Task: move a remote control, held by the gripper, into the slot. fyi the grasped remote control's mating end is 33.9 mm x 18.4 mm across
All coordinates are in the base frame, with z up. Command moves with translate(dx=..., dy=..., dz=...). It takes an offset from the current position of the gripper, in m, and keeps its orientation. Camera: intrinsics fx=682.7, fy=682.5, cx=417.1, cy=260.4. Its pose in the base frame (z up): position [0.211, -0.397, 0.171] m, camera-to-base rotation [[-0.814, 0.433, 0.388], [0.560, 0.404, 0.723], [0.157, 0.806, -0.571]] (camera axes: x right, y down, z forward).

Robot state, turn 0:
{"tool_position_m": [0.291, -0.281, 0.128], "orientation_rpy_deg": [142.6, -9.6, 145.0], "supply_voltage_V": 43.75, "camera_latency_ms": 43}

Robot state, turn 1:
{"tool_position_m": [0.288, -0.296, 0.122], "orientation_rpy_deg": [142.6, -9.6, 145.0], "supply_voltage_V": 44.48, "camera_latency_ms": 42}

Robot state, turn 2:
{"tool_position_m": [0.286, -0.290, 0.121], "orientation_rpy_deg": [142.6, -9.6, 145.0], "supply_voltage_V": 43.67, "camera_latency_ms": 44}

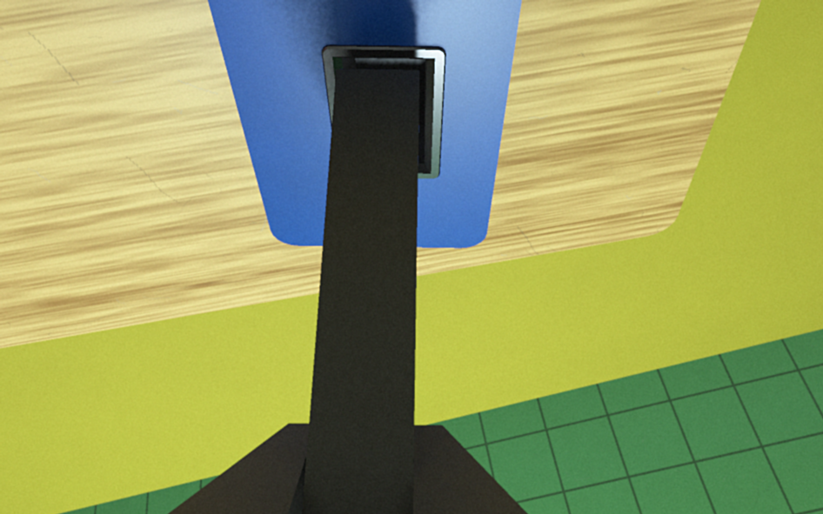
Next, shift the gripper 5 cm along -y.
translate(dx=0.000, dy=-0.050, dz=0.000)
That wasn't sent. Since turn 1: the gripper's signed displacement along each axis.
[-0.002, 0.006, -0.001]
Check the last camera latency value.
44 ms
